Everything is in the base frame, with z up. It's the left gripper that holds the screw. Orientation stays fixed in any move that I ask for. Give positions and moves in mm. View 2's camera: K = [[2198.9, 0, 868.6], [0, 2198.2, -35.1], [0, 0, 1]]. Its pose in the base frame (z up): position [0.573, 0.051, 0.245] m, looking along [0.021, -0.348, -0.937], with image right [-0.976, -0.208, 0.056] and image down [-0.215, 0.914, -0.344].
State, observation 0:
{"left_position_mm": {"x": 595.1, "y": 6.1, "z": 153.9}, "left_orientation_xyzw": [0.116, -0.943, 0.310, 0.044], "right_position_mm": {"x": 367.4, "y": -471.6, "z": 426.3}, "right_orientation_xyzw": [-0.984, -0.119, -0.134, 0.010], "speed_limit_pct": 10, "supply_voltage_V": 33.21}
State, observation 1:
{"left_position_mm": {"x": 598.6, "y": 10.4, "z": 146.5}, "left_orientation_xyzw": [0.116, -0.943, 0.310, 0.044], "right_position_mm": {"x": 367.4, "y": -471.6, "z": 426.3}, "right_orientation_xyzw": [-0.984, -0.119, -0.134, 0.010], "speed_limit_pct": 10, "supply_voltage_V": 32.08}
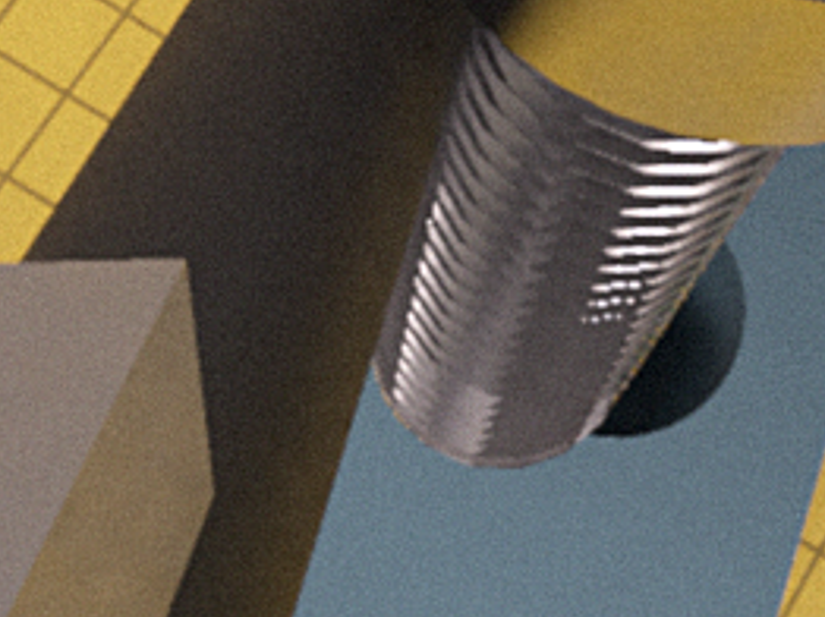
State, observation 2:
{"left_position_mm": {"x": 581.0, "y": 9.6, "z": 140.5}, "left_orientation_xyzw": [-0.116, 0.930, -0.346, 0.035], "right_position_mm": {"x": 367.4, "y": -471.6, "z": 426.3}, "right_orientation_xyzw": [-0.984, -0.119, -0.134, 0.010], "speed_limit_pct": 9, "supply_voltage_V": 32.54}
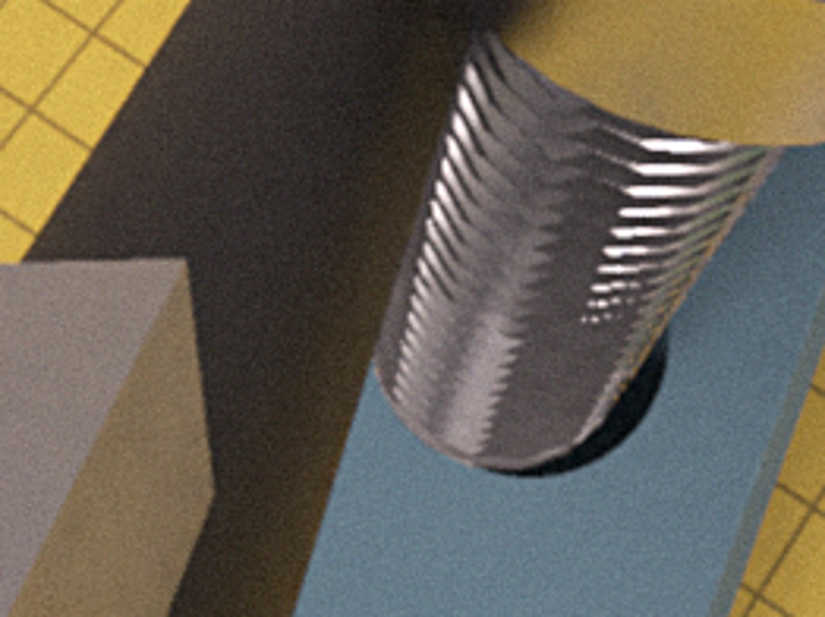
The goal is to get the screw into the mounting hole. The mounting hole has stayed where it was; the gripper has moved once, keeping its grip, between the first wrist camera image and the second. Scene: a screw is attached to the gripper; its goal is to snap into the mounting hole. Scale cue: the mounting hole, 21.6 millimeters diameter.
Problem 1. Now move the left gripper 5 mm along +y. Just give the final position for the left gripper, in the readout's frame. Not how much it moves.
{"x": 581.0, "y": 14.6, "z": 140.5}
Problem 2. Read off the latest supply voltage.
32.54 V
